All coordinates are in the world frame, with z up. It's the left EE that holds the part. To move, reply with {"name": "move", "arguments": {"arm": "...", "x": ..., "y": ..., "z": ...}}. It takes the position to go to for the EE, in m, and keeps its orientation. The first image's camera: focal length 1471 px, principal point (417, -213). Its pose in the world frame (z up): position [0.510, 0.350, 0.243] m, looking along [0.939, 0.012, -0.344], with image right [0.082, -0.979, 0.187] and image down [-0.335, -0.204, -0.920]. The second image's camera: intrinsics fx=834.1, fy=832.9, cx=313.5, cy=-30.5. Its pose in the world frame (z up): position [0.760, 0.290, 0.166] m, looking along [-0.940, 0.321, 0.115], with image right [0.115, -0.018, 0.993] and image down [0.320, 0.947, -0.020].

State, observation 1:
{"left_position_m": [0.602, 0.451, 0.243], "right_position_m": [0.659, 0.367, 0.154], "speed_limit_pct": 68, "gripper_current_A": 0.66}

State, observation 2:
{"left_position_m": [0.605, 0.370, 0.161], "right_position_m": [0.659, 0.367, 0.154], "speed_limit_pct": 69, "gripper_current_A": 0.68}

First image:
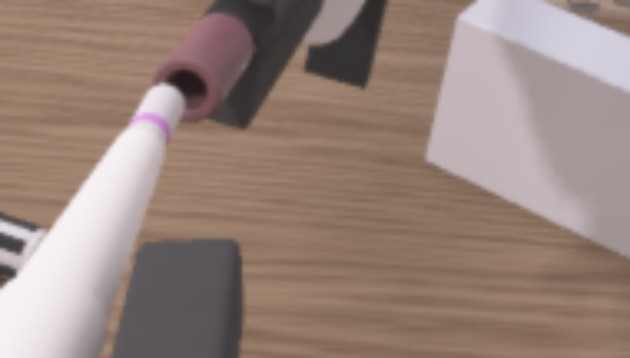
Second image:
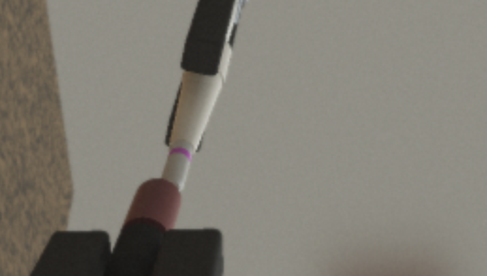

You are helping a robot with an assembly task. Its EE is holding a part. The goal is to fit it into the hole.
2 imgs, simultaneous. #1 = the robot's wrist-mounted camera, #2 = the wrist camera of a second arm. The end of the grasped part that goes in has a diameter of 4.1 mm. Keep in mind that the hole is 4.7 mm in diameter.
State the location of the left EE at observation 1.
[0.602, 0.451, 0.243]
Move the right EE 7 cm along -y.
{"name": "move", "arguments": {"arm": "right", "x": 0.659, "y": 0.297, "z": 0.154}}
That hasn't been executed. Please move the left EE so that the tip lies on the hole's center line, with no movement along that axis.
{"name": "move", "arguments": {"arm": "left", "x": 0.605, "y": 0.369, "z": 0.160}}
